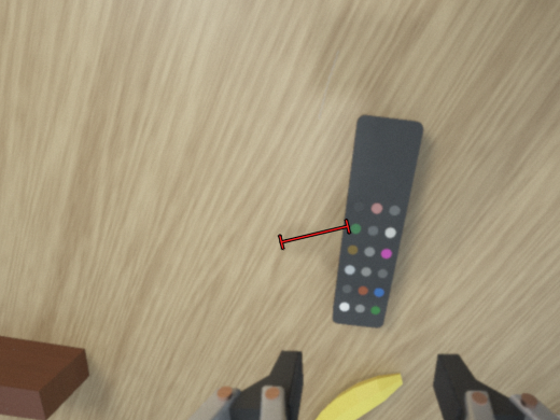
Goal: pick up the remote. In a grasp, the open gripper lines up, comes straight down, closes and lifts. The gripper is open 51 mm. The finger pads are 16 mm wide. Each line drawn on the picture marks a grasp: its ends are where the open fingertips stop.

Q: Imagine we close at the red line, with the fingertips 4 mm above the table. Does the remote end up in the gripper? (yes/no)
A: no
